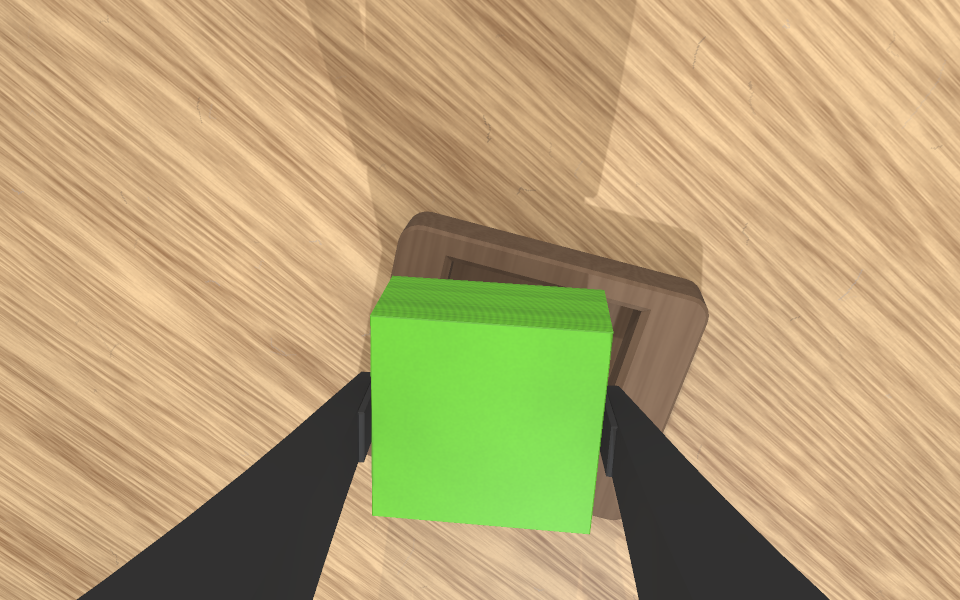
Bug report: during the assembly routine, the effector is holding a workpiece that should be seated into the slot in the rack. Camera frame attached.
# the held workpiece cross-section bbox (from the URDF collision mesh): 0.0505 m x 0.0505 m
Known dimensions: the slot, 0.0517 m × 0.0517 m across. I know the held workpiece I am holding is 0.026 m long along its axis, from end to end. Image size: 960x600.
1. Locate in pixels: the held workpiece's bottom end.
(492, 377)

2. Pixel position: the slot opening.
(521, 372)

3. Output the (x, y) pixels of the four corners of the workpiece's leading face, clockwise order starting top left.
(392, 275), (604, 289), (584, 471), (392, 455)

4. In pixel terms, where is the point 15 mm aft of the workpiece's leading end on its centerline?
(488, 406)

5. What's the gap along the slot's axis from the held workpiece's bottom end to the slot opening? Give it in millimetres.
18.2 mm

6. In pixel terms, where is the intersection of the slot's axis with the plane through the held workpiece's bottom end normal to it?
(517, 406)

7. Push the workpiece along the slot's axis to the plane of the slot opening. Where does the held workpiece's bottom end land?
(498, 345)

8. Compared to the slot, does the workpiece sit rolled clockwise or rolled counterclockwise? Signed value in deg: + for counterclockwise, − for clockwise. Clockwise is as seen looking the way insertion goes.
+11

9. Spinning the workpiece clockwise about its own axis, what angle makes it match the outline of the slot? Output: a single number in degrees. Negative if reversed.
+11

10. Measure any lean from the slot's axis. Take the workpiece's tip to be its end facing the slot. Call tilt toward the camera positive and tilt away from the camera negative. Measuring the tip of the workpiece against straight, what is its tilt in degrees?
-2°

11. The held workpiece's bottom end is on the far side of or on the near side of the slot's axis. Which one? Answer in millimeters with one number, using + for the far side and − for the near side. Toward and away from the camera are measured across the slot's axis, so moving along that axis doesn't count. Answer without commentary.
-7.2

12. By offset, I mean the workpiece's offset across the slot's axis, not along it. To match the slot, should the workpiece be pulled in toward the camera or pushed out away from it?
Pushed out

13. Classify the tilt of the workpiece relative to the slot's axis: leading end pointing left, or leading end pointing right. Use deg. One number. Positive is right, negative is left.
-1

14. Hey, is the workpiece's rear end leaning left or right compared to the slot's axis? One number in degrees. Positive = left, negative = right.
-1

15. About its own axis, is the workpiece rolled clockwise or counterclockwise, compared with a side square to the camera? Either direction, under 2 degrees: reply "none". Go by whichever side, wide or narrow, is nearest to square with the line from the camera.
counterclockwise
